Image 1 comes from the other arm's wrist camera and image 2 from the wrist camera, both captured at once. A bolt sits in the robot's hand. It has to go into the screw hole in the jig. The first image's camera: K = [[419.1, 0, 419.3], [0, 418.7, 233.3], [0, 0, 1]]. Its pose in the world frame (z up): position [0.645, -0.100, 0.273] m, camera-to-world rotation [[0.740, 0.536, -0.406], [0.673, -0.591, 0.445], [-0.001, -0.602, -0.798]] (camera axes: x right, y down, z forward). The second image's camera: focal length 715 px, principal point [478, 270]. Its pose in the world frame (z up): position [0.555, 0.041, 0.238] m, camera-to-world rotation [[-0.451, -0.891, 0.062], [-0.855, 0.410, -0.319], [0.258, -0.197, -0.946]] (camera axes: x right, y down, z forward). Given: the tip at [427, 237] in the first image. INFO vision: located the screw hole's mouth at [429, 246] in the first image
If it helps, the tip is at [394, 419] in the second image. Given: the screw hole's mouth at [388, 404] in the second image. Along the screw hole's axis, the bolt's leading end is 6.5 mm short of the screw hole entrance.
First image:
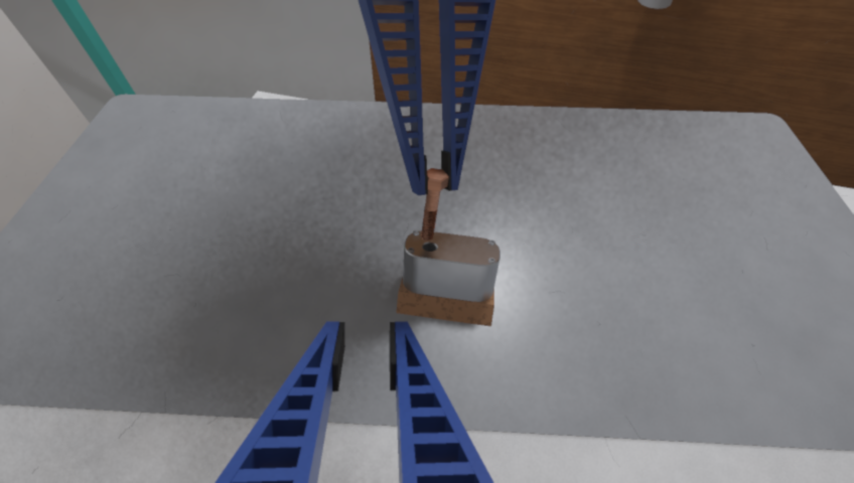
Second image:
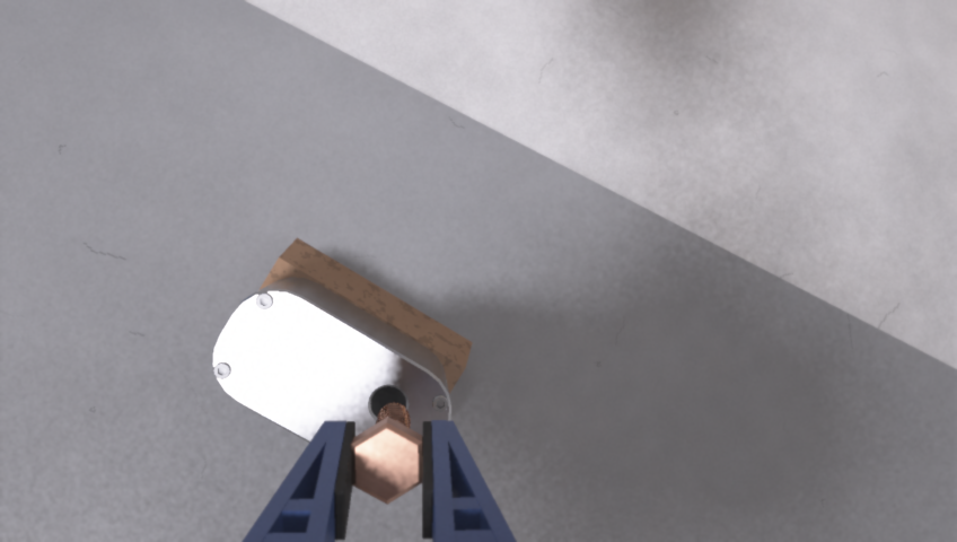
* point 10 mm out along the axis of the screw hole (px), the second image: [386, 416]
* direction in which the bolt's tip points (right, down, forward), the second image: [-0.09, 0.03, 1.00]
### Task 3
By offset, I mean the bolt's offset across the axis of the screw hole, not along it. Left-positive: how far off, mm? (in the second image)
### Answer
-1.7 mm
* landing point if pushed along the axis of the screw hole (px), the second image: [394, 411]
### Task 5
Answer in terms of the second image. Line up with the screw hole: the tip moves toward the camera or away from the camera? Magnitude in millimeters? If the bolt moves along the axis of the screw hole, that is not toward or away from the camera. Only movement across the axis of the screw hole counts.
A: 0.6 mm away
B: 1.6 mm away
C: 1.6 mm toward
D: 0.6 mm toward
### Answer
C
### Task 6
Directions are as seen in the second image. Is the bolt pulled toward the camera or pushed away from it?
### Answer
pushed
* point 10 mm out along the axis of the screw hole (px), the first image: [430, 233]
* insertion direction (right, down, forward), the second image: [-0.09, -0.09, 0.99]
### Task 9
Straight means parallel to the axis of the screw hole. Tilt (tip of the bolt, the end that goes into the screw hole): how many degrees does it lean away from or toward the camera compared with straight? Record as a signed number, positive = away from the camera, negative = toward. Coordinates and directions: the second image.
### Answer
7°
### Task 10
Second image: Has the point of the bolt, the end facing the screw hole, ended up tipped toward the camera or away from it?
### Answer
Away from it
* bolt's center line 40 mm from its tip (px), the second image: [388, 456]
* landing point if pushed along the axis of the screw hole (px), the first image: [426, 245]
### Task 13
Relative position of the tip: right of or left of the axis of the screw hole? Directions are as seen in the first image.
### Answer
left
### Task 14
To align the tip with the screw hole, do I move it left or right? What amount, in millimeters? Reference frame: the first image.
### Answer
right, 2.2 mm
